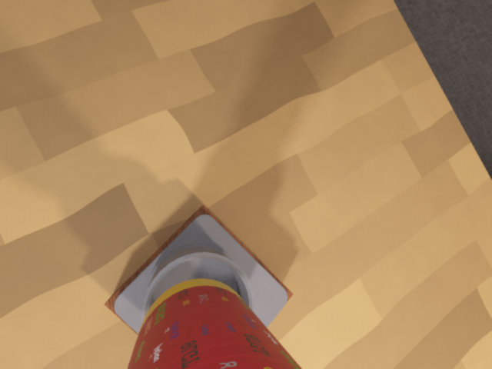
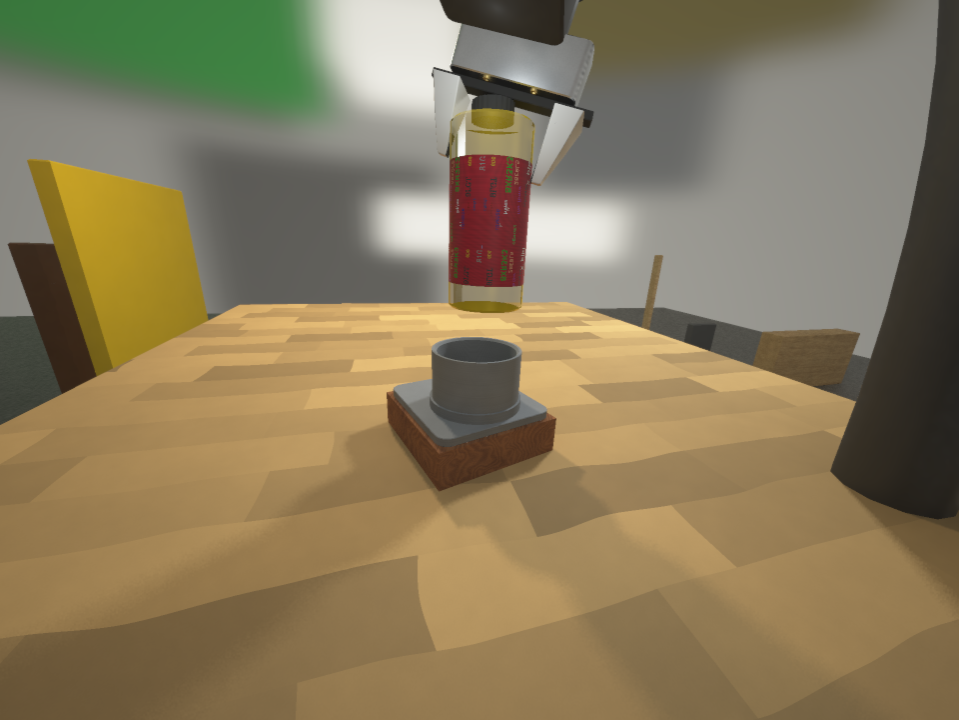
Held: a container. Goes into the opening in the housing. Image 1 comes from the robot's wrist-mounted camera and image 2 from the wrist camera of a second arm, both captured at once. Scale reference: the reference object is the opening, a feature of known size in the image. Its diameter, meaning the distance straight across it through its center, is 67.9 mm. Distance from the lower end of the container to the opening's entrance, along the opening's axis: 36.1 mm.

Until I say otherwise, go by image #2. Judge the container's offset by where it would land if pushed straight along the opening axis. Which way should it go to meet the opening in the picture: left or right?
Left

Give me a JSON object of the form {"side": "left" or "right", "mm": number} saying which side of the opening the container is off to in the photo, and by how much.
{"side": "right", "mm": 5.4}

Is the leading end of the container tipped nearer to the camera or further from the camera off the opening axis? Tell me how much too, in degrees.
0 degrees
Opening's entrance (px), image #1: (201,310)
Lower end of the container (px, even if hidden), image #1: (197,335)
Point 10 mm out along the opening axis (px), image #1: (202,315)
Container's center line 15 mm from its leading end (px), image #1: (199,347)
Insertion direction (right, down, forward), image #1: [-0.25, 0.13, 0.96]
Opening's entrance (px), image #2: (476,348)
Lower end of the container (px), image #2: (485,306)
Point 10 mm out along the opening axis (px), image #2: (477,337)
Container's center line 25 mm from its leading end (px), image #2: (486,275)
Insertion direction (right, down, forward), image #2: [-0.04, 0.95, 0.31]
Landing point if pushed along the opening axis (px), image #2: (483,348)
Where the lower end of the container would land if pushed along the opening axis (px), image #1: (193,313)
